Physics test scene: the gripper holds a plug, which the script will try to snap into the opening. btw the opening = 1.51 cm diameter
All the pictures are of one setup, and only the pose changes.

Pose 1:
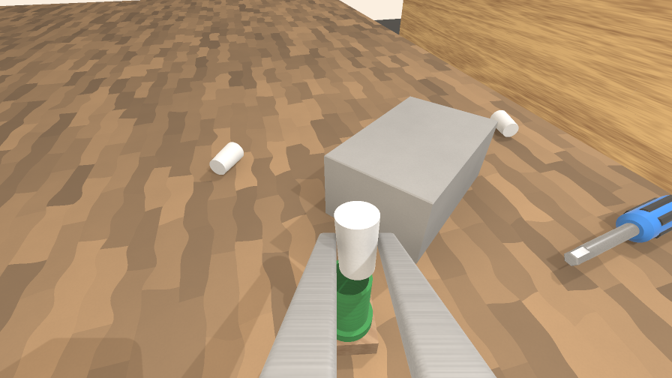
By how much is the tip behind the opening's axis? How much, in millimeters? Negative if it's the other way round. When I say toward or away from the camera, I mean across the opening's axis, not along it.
1.4

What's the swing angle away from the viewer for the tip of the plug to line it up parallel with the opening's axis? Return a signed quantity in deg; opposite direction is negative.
6

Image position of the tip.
[357, 265]

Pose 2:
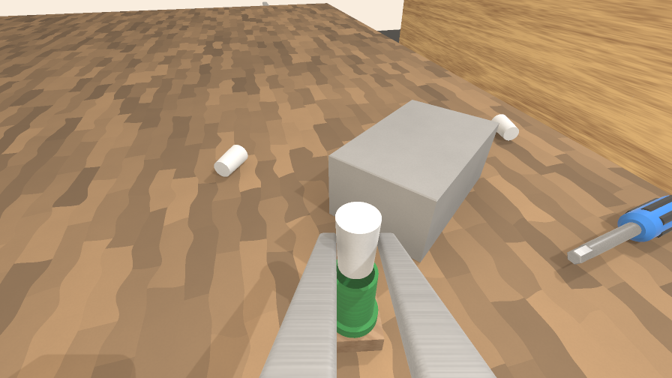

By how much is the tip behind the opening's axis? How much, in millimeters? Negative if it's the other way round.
0.0

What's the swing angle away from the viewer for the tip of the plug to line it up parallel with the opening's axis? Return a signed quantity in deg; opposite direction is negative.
0

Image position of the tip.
[355, 264]

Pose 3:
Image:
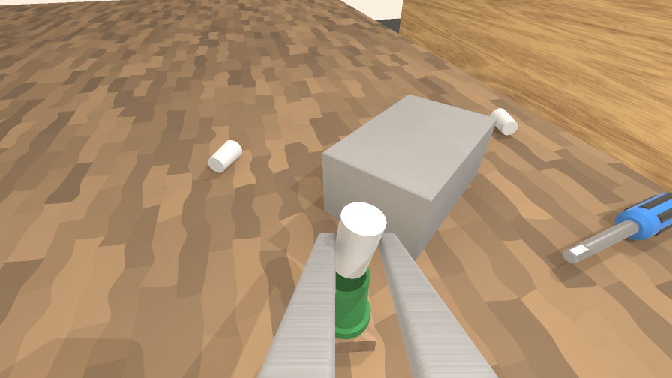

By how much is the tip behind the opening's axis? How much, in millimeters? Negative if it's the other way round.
2.0

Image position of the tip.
[349, 263]

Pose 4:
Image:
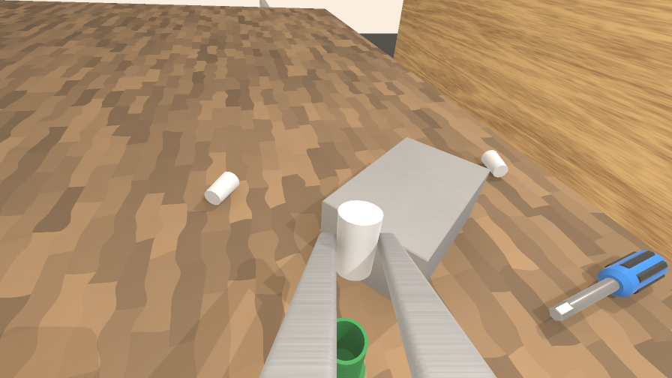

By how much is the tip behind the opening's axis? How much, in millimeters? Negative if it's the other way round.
14.0

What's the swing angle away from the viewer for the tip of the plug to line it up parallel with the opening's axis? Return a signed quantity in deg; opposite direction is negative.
10

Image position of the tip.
[353, 267]
